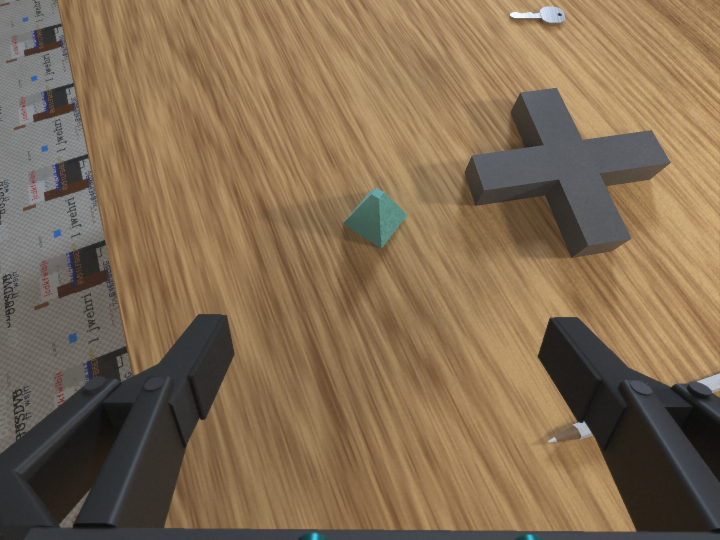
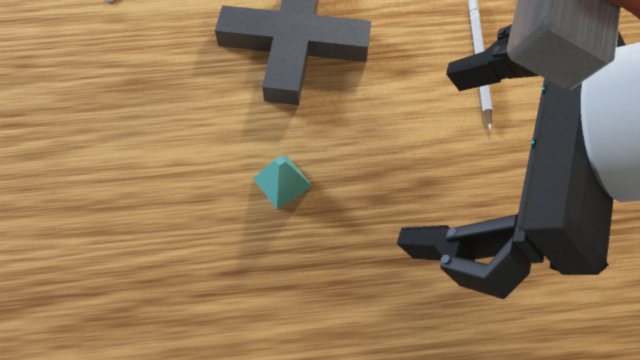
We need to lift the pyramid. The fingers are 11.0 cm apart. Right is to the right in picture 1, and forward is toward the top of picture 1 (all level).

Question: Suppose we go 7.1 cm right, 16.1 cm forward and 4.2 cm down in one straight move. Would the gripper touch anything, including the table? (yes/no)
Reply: no
